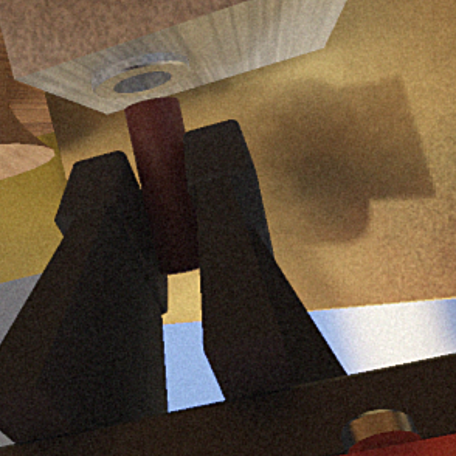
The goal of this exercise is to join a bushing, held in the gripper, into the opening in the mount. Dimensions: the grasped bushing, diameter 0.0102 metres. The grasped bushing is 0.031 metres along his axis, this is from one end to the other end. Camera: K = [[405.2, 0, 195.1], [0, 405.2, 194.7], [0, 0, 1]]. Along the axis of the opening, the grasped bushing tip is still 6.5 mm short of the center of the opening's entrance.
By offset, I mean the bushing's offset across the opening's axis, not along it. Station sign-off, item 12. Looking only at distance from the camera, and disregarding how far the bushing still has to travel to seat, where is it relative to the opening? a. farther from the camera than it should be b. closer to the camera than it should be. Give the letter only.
b
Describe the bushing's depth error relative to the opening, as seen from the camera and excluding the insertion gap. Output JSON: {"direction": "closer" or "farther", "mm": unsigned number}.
{"direction": "closer", "mm": 7.0}
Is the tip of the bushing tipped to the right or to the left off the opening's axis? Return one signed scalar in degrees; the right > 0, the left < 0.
2
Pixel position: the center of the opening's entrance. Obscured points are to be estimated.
(142, 82)
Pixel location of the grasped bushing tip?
(151, 105)
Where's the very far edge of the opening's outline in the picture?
(144, 90)
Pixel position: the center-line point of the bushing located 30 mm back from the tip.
(186, 264)
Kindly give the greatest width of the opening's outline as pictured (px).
60 px
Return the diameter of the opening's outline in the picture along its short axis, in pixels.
17 px
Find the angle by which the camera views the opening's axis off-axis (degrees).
74°
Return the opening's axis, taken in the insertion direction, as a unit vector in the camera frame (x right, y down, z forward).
[-0.25, -0.97, -0.01]
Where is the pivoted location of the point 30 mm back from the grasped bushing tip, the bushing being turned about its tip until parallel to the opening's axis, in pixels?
(192, 263)
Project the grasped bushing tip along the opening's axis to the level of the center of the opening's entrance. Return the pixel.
(142, 71)
